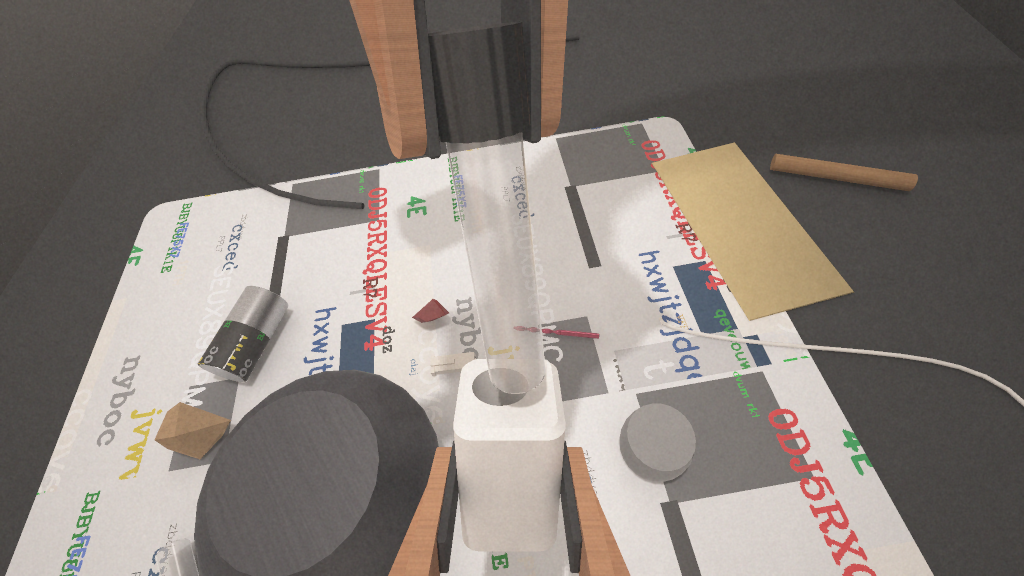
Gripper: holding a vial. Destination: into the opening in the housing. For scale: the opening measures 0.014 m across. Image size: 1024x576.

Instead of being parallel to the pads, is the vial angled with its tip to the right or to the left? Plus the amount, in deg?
Right, 5°
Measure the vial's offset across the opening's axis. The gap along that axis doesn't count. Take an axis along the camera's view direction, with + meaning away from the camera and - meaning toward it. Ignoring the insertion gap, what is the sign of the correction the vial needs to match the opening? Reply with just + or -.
+
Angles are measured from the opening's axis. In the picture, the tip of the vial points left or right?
right
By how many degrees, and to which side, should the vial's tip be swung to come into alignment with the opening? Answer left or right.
7 degrees, left
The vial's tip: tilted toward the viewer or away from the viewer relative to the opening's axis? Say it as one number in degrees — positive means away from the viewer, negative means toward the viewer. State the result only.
+4
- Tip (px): (517, 375)
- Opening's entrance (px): (500, 385)
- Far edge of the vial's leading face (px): (517, 358)
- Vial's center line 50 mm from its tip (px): (487, 163)
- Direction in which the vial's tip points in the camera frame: [0.12, 0.84, 0.52]
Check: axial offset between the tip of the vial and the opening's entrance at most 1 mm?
No
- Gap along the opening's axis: 6.8 mm
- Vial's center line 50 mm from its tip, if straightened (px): (520, 156)
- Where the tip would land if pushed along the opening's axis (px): (517, 397)
